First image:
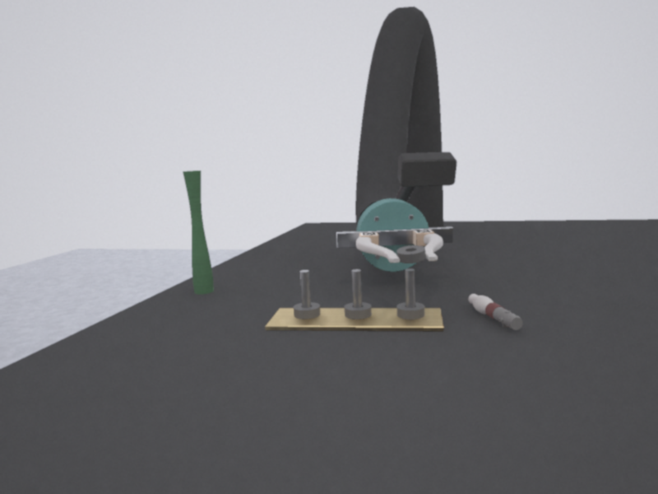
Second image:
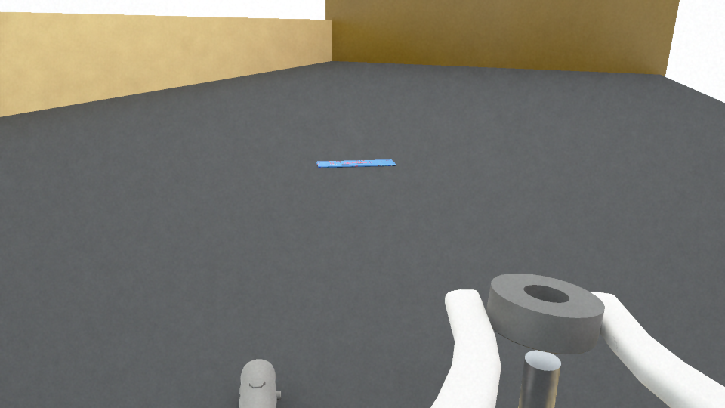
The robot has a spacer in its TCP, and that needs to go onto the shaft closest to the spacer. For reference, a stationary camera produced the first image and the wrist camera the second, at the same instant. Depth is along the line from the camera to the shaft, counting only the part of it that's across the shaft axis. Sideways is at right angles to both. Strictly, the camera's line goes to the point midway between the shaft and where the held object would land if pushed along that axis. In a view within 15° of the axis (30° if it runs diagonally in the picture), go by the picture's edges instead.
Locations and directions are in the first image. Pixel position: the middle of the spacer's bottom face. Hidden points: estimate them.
[411, 258]
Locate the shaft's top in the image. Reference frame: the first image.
[409, 269]
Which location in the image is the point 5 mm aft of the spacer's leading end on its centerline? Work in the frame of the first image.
[411, 252]
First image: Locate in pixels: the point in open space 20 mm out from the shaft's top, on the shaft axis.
[409, 245]
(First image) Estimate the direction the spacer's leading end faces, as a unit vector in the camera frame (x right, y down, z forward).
[0.14, 0.95, 0.28]
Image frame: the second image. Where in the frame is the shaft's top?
[542, 360]
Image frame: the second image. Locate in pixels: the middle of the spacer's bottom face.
[539, 327]
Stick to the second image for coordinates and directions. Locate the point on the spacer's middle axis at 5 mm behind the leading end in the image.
[543, 305]
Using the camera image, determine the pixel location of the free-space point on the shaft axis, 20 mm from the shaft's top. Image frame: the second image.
[554, 276]
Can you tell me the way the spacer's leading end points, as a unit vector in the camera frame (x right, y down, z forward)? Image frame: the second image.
[-0.11, 0.97, 0.23]
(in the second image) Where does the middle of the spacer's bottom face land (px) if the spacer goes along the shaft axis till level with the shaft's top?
[534, 363]
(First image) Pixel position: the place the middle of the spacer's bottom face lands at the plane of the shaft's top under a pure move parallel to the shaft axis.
[412, 269]
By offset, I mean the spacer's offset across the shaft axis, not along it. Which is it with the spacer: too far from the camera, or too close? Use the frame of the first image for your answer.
Too far from the camera, 1.5 mm.
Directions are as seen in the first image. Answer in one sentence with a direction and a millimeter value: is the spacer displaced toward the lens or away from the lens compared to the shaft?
It is displaced 1.5 mm away from the lens.
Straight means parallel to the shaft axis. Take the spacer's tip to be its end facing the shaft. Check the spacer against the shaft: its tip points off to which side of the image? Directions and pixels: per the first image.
Right
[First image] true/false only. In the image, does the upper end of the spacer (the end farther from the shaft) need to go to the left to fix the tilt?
false
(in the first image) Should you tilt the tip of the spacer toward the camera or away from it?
toward
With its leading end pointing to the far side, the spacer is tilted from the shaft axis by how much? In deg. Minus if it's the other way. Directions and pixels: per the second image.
-7
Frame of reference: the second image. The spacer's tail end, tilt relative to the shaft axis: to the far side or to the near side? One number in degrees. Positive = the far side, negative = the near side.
7
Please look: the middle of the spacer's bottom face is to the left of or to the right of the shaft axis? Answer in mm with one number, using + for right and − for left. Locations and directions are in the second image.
-1.6
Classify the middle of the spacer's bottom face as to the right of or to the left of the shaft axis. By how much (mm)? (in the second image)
1.6 mm left
